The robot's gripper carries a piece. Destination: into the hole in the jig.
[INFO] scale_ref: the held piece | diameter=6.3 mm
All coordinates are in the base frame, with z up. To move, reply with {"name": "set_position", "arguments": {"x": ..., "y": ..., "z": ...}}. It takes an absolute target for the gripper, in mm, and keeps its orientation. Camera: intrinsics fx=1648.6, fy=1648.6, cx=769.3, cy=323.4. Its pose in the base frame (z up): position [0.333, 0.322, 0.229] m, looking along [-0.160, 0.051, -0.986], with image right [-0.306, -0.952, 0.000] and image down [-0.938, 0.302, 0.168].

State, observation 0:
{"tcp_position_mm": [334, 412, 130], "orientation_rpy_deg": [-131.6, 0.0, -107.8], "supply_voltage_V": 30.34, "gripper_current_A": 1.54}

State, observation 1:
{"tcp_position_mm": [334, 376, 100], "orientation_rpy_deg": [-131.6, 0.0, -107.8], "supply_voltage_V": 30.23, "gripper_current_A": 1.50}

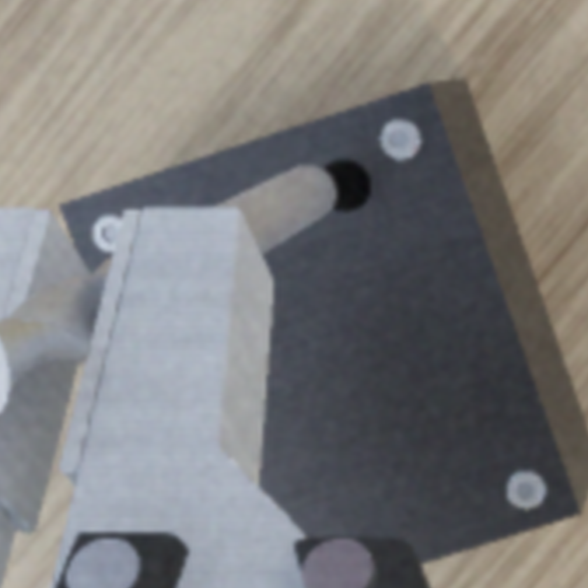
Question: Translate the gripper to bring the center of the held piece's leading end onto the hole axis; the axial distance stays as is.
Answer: {"name": "set_position", "arguments": {"x": 333, "y": 376, "z": 100}}
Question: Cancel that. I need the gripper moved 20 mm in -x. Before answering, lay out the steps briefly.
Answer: Now at [334, 376, 100]
Move by [-20, 0, 0]
x: 334 - 20 = 314
y: 376 + 0 = 376
z: 100 + 0 = 100
Answer: {"name": "set_position", "arguments": {"x": 314, "y": 376, "z": 100}}
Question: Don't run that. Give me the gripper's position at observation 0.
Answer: [334, 412, 130]
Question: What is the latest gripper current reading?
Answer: 1.50 A
